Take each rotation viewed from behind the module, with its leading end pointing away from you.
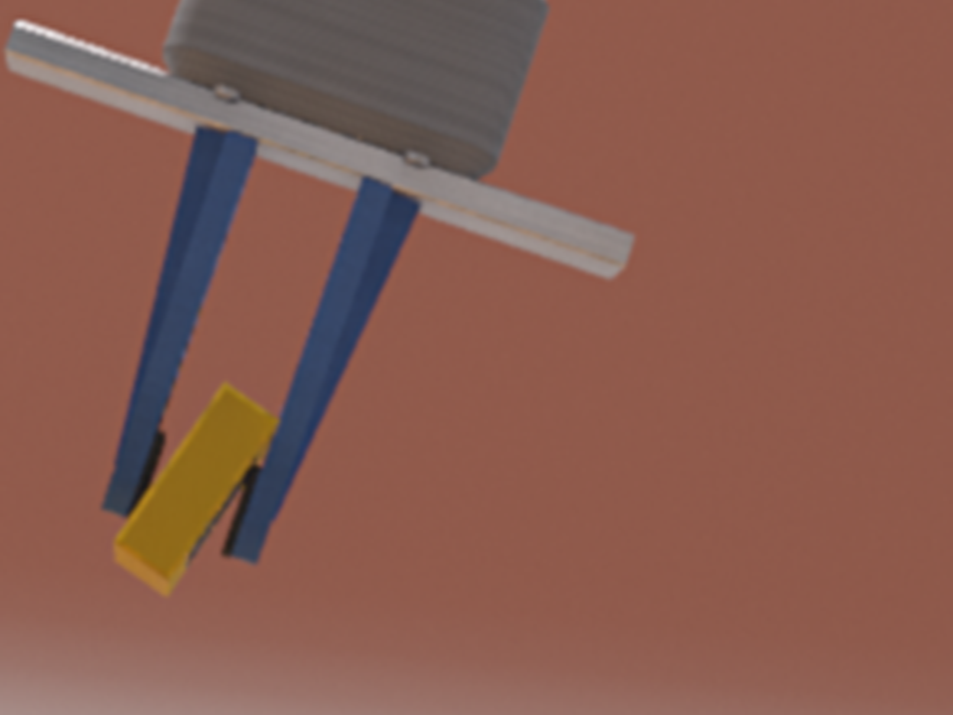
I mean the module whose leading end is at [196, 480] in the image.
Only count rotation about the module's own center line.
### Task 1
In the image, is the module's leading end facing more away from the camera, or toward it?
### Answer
Toward
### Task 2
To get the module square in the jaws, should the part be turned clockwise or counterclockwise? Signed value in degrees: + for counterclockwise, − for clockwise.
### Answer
-15
